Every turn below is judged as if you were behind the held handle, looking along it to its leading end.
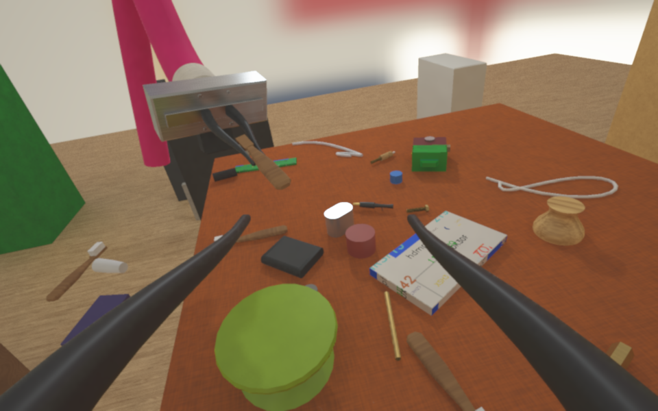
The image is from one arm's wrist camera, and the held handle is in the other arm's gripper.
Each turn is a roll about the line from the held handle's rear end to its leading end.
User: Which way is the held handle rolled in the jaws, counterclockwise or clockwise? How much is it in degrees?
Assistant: Clockwise, 13°
